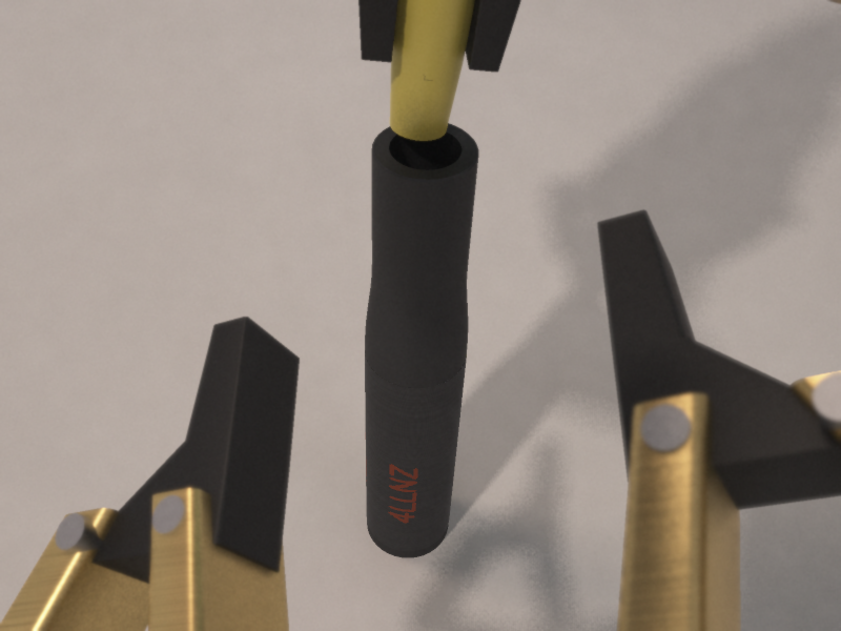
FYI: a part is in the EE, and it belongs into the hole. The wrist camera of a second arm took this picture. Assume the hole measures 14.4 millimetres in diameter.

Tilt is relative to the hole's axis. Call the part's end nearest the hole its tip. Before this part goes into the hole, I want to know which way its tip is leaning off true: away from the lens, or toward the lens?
Toward the lens

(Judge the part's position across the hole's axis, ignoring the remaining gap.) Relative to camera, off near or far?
Far

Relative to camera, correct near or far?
Near

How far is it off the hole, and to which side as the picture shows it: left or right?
1.7 mm to the left

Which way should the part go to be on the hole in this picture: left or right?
right

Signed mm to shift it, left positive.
-1.7 mm

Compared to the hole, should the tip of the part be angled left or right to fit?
Right.
